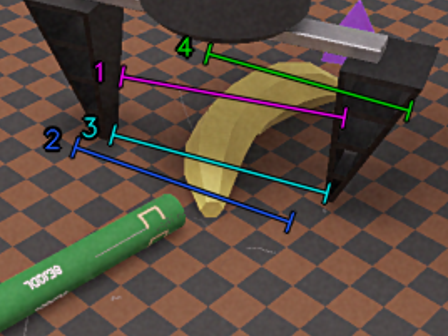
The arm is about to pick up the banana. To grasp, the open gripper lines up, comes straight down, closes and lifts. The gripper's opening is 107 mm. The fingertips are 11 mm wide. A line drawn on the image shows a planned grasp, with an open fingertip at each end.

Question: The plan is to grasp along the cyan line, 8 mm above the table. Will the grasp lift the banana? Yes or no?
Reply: Yes
